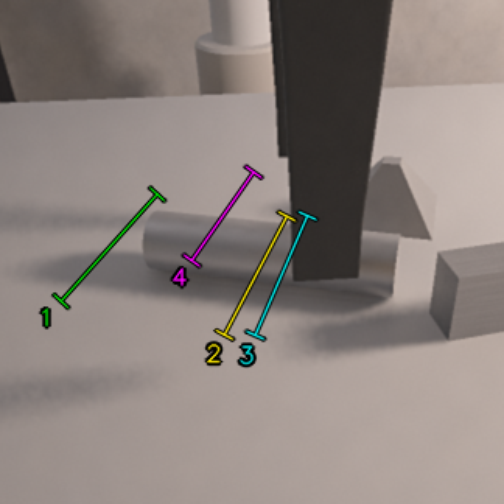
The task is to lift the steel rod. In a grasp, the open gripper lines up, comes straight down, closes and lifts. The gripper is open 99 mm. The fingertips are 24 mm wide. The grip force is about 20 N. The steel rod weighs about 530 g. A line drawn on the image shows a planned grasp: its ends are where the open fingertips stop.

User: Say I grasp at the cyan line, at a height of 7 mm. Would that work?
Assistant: Yes.
